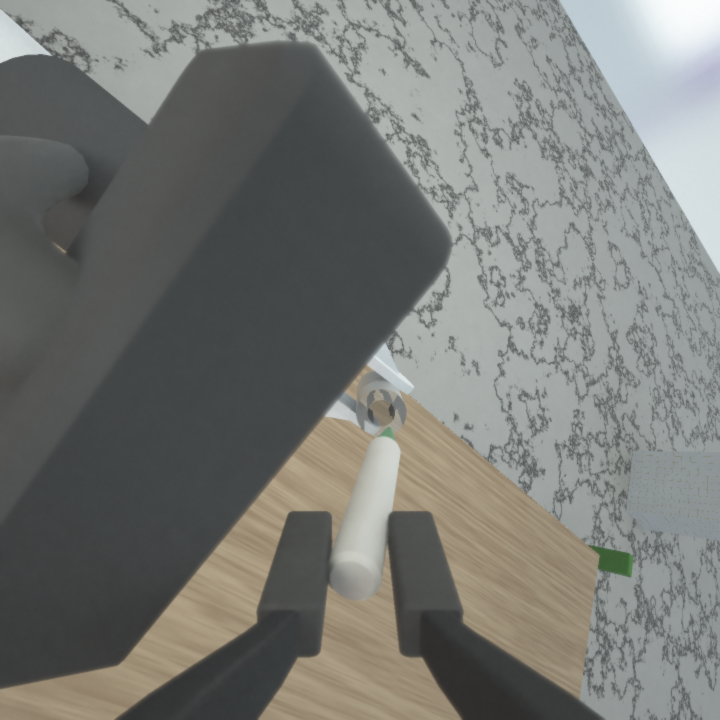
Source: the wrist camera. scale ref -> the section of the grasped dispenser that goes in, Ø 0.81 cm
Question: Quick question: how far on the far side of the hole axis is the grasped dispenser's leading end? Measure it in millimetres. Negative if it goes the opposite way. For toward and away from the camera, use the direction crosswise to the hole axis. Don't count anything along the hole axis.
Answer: +2.6

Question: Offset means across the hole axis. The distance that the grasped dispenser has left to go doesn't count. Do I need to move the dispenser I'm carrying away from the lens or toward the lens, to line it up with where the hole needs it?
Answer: I need to move it toward the lens.

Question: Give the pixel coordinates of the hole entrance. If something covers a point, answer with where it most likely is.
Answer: (381, 413)

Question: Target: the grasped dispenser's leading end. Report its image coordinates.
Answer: (389, 429)

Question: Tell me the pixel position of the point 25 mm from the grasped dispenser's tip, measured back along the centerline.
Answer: (379, 467)

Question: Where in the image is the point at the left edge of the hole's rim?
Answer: (367, 415)

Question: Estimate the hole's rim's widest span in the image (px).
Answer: 28 px

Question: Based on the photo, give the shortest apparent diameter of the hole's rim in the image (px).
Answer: 26 px

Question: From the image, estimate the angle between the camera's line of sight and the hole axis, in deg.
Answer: 18°

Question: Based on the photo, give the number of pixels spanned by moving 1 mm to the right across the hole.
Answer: 2.9

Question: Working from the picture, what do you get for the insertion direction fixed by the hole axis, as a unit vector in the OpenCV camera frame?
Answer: [0.00, -0.17, 0.98]

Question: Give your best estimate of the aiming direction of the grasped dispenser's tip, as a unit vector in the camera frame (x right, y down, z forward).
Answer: [0.17, -0.21, 0.96]

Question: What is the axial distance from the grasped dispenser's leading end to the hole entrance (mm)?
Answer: 9.2 mm

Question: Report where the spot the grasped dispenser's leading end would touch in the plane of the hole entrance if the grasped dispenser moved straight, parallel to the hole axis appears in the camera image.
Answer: (387, 419)

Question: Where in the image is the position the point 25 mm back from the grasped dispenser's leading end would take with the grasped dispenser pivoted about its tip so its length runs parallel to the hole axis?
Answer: (396, 464)

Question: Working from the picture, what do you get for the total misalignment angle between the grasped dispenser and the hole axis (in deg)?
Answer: 10°
